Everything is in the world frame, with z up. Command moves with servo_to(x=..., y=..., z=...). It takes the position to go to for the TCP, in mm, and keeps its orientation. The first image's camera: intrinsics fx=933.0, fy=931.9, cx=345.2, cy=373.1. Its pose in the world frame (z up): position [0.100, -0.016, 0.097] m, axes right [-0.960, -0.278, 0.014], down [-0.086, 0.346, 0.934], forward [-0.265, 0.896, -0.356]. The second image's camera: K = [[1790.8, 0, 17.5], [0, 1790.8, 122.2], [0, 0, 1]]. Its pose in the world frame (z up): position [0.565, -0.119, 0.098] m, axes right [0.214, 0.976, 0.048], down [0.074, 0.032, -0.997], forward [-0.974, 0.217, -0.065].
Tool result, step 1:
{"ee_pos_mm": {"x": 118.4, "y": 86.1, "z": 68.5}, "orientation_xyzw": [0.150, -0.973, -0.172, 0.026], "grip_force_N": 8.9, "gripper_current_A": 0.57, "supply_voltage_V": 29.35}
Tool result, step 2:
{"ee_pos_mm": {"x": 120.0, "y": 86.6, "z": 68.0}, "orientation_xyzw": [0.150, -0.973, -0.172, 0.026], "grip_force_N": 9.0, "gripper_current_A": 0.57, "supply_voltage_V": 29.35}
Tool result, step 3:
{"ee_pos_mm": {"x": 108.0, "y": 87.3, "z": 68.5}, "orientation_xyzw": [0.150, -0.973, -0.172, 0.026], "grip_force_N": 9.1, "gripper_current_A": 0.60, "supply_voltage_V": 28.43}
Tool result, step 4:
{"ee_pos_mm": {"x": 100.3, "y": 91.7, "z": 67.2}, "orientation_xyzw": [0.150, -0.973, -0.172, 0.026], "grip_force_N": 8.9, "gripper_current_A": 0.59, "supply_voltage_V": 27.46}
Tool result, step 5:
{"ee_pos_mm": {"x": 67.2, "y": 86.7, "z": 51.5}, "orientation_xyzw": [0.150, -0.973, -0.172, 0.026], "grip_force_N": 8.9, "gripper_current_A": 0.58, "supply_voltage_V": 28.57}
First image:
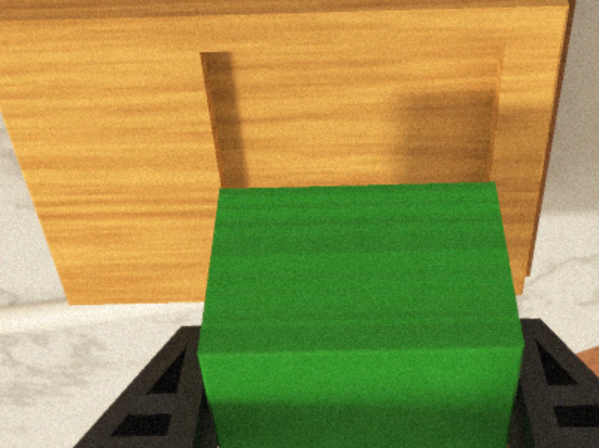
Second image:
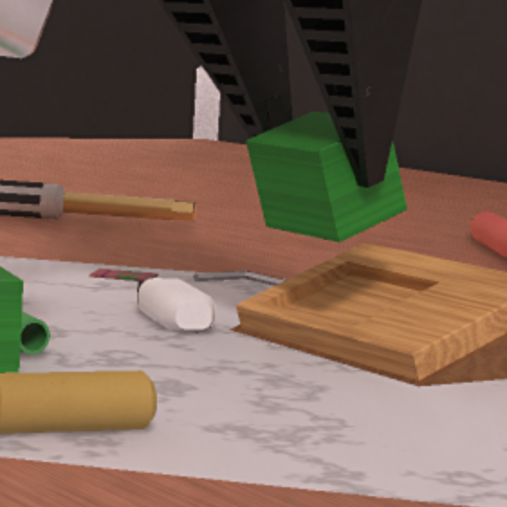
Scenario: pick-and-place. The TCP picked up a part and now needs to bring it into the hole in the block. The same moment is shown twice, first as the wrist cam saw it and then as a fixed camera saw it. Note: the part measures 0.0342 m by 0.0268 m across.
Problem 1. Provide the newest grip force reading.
8.9 N
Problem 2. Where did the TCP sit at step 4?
{"x": 100.3, "y": 91.7, "z": 67.2}
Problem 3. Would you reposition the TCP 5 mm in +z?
servo_to(x=67.2, y=86.7, z=56.5)
